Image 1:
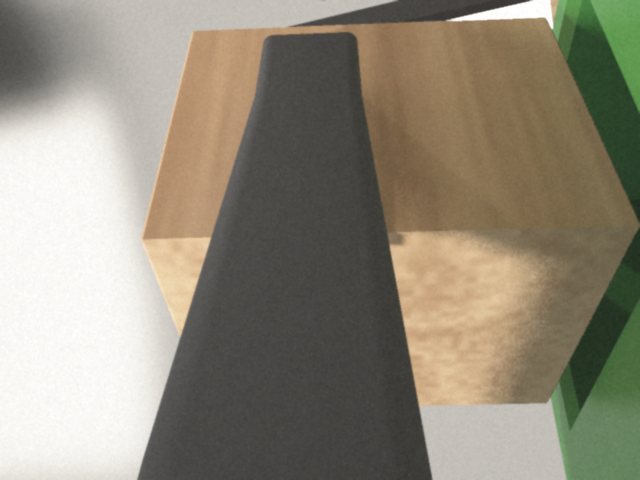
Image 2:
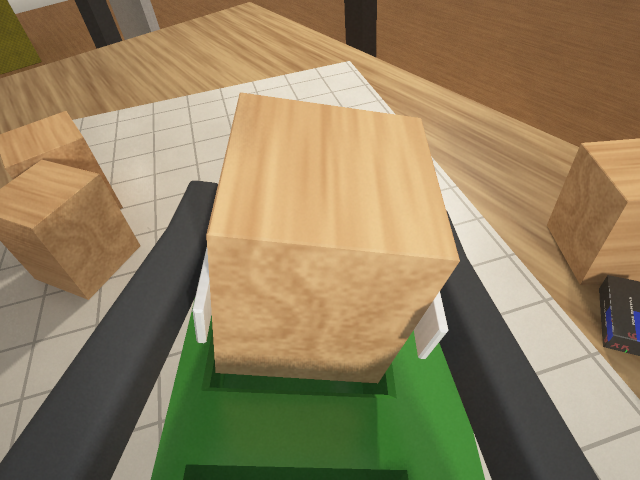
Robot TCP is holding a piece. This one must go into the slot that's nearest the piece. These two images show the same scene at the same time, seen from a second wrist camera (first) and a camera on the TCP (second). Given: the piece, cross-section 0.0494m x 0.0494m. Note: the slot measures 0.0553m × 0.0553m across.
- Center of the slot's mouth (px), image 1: (572, 205)
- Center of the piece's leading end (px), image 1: (548, 214)
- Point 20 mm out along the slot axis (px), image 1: (459, 207)
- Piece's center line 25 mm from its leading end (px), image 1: (409, 218)
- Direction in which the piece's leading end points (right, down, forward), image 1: [1.00, -0.03, -0.03]
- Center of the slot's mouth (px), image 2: (302, 312)
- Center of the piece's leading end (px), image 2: (300, 308)
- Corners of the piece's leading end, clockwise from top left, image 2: (237, 245), (366, 258), (377, 383), (215, 373)
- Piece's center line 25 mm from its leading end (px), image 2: (311, 264)
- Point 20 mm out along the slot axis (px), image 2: (308, 276)
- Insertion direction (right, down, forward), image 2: [-0.11, 0.69, 0.71]
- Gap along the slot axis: 4.2 mm
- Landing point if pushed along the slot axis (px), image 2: (299, 315)
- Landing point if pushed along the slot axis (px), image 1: (572, 214)
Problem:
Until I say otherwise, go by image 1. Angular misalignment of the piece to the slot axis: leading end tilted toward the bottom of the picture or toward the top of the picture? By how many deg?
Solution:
Up, 1 deg
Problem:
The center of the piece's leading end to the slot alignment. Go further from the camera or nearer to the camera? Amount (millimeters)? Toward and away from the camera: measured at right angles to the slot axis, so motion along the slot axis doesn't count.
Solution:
Further, 0.1 mm
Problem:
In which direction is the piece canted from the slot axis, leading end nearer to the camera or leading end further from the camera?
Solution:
Further
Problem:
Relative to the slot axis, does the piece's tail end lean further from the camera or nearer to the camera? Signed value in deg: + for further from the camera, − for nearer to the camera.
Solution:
-4
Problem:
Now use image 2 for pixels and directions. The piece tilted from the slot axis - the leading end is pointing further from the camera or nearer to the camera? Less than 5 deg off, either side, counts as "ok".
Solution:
ok
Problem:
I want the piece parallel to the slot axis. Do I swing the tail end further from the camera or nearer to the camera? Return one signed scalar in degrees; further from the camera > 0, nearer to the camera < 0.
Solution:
3
